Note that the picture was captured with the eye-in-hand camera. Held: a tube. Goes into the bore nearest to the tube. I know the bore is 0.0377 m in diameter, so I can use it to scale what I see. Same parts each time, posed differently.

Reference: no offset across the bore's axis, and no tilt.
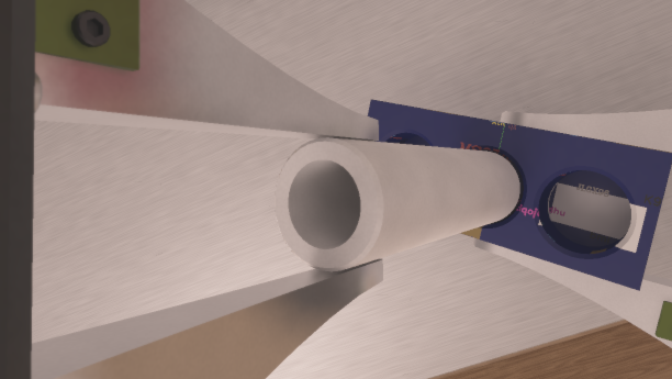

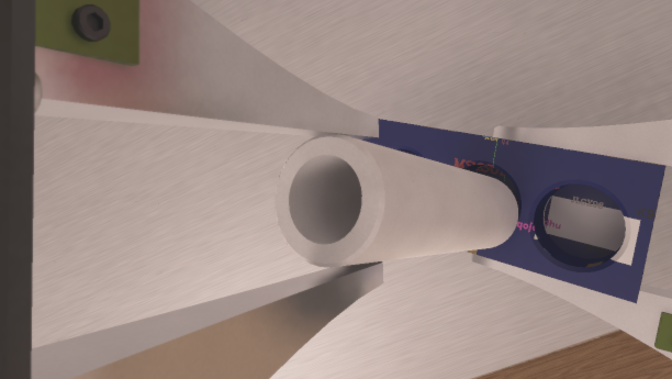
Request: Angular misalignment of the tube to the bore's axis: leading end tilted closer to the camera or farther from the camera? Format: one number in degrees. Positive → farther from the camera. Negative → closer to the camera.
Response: 2

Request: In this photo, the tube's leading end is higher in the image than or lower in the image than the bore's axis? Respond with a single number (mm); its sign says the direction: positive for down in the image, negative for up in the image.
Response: 5.0

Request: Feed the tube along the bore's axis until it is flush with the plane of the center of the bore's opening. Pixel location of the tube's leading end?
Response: [482, 211]

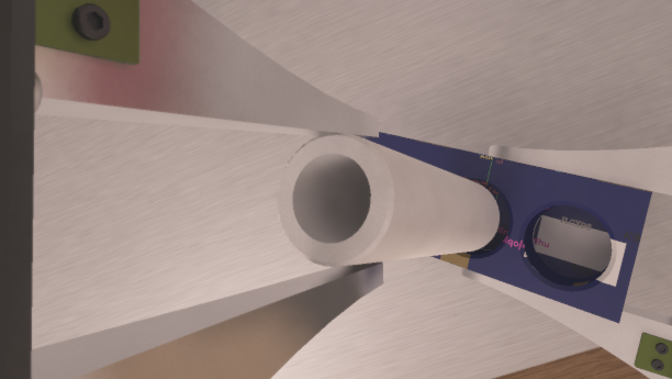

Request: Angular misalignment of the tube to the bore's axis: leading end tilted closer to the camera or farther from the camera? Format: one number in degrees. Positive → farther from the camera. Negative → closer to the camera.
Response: 5

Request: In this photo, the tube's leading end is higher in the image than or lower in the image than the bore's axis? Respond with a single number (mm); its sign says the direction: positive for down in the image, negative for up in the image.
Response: -1.9

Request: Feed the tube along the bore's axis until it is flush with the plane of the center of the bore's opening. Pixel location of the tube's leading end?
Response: [467, 214]
